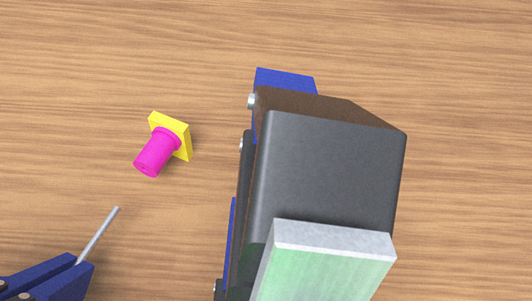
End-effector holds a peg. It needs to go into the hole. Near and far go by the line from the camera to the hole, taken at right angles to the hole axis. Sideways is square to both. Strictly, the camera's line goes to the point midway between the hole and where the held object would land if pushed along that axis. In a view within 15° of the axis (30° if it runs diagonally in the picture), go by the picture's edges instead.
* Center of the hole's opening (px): (144, 169)
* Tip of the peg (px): (117, 207)
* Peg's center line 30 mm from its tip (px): (88, 249)
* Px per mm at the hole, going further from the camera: 0.5
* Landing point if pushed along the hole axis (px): (144, 169)
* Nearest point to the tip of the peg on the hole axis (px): (118, 207)
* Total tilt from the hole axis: 0°
